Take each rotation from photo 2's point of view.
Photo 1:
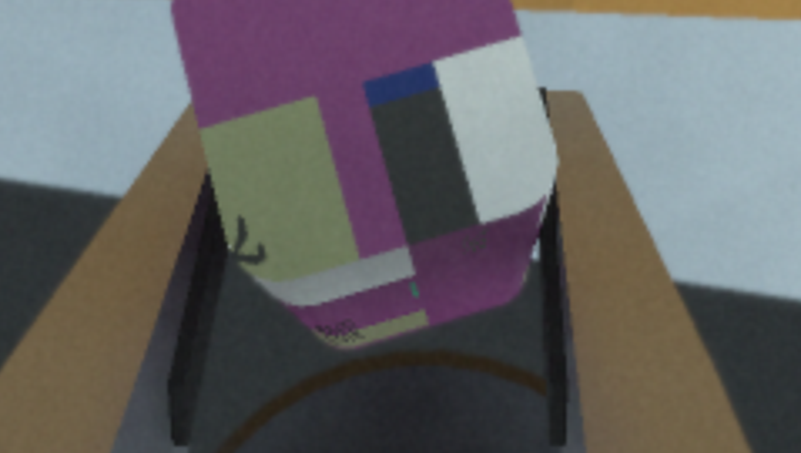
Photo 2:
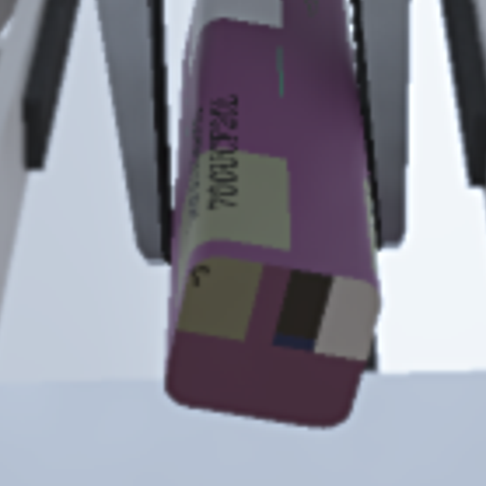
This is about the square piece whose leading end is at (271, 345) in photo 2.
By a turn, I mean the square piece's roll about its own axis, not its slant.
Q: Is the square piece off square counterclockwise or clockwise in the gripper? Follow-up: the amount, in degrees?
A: Clockwise, 16°
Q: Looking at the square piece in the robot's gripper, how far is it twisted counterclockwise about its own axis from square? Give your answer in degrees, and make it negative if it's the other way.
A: -16
